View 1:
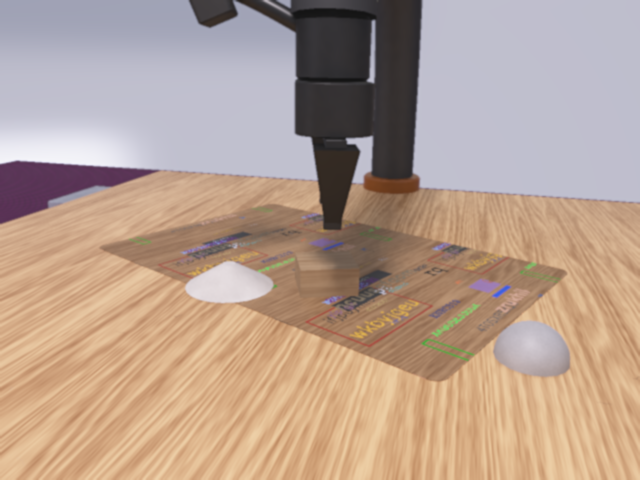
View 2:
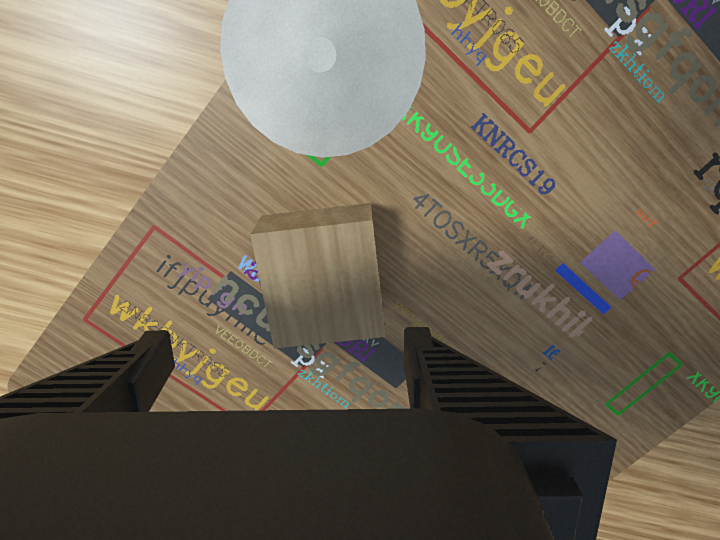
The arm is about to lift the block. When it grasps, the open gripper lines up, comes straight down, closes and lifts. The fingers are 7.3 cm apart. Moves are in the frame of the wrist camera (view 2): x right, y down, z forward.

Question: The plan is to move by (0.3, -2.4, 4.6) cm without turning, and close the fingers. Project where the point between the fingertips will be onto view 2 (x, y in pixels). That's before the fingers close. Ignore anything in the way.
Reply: (311, 272)

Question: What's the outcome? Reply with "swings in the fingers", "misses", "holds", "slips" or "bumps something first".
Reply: holds
